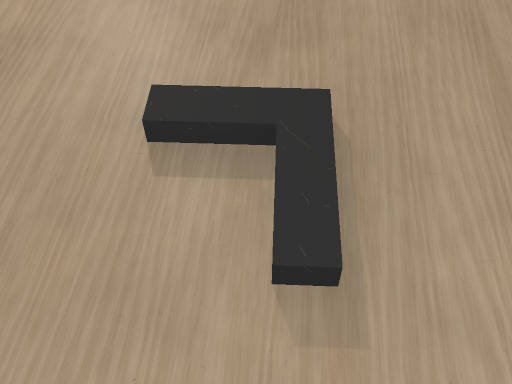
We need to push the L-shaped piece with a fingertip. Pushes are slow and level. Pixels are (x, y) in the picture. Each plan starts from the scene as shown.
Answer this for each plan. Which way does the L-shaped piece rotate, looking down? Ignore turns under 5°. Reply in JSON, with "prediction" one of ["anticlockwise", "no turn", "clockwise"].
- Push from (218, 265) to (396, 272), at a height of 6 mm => {"prediction": "anticlockwise"}
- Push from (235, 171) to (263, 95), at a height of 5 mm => {"prediction": "clockwise"}
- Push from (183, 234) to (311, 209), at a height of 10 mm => {"prediction": "anticlockwise"}
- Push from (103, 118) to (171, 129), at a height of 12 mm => {"prediction": "no turn"}
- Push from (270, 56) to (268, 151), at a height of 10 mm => {"prediction": "no turn"}
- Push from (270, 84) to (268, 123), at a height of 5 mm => {"prediction": "no turn"}
